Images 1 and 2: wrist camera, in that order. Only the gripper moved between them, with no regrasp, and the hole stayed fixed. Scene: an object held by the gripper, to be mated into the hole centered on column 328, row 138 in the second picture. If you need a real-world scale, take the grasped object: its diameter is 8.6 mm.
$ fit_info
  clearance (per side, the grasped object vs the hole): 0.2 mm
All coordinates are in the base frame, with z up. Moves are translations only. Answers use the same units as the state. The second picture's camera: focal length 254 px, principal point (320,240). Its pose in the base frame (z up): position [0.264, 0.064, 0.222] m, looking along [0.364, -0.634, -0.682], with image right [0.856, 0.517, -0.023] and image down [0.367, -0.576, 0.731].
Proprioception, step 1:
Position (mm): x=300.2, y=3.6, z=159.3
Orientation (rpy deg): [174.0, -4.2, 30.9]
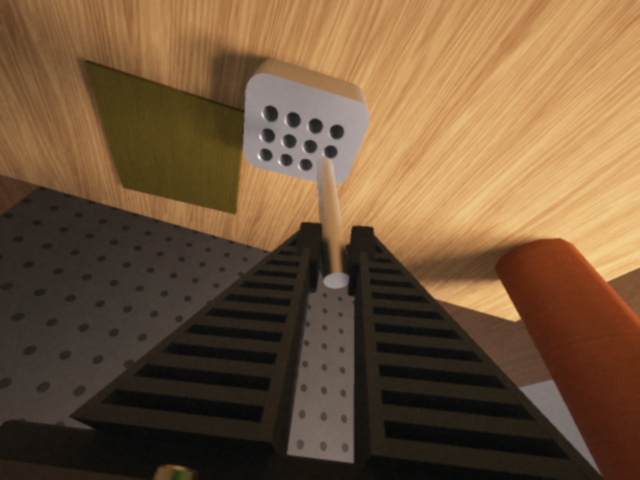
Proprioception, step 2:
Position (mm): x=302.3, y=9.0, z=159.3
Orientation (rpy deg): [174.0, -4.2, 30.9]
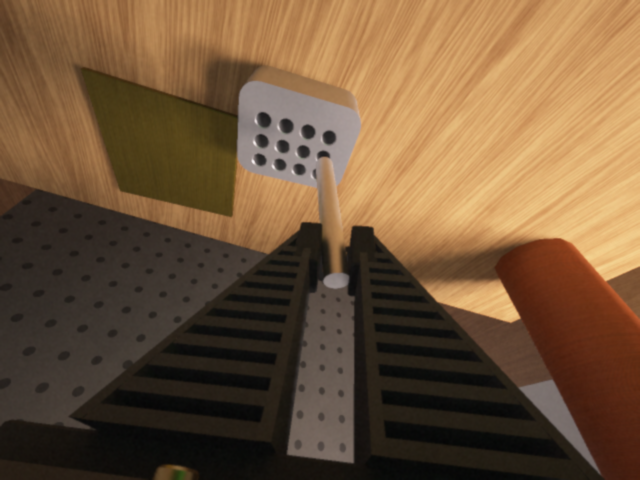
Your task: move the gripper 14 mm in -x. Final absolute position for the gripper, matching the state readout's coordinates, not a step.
x=288.3, y=9.0, z=159.3
